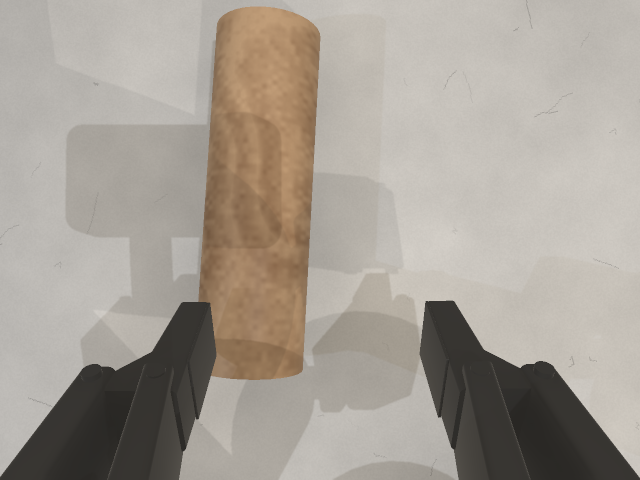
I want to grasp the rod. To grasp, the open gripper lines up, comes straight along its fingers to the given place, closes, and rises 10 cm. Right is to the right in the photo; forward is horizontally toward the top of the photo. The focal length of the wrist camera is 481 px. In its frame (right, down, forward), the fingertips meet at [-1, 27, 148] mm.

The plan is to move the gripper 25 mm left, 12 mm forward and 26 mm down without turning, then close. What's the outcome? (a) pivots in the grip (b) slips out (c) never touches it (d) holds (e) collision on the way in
d

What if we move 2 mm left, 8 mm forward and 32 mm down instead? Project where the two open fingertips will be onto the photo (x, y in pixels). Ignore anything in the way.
[226, 297] and [397, 296]

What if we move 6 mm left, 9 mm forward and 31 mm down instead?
[216, 294] and [389, 293]

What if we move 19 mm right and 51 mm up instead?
[252, 361] and [569, 359]

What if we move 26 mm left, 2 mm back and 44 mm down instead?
[171, 320] and [332, 319]
